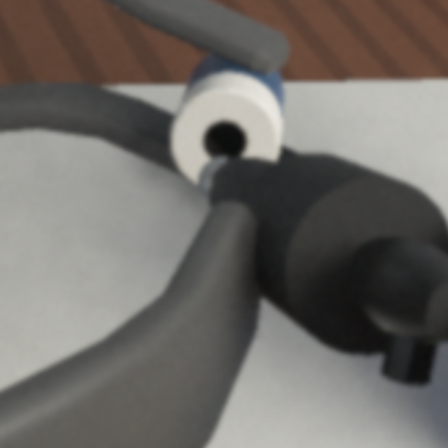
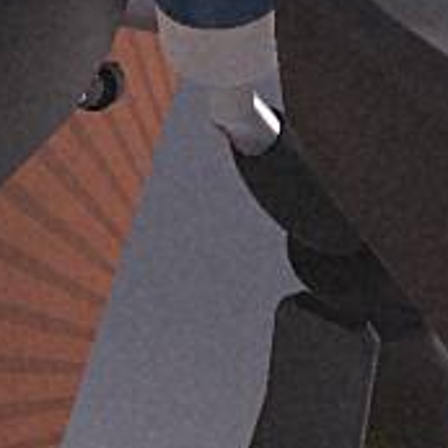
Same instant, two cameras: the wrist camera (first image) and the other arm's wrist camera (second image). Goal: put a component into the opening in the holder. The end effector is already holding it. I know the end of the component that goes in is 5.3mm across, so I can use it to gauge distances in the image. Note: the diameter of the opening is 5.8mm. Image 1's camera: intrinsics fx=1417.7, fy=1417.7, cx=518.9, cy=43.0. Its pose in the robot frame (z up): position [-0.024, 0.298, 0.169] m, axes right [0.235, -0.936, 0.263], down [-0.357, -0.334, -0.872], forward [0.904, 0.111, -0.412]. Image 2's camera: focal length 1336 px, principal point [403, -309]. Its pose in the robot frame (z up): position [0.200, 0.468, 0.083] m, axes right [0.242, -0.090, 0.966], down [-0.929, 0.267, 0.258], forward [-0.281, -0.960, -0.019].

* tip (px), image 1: [219, 179]
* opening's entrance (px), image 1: [225, 141]
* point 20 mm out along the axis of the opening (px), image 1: [213, 193]
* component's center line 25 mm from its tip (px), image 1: [277, 212]
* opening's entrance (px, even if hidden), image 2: [231, 34]
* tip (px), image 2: [230, 102]
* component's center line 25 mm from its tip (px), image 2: [312, 195]
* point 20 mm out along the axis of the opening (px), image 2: [250, 161]
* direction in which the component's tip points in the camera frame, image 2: [-0.30, -0.65, -0.70]
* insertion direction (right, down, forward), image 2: [-0.03, -0.83, -0.55]
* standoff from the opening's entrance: 11.0 mm
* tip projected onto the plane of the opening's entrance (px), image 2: [219, 30]
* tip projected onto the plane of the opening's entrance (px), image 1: [225, 151]
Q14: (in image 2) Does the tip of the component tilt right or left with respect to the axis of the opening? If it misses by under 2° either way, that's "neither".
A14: left
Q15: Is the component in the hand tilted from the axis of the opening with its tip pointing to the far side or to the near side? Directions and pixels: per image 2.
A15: near side
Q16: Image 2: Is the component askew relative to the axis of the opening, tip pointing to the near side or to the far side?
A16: near side
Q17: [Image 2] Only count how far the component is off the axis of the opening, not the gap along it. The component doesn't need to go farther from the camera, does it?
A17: No, it doesn't.
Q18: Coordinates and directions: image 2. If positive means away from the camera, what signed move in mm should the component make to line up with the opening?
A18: -0.8 mm
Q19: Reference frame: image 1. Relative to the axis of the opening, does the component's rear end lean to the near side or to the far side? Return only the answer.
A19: near side
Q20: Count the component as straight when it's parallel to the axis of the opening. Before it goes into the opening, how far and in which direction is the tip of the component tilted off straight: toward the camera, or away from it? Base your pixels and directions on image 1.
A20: 13.7° away from the camera
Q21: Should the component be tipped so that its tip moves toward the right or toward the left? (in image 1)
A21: Its tip should move toward the right.
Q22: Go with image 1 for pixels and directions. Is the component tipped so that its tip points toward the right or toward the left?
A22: Its tip points toward the left.
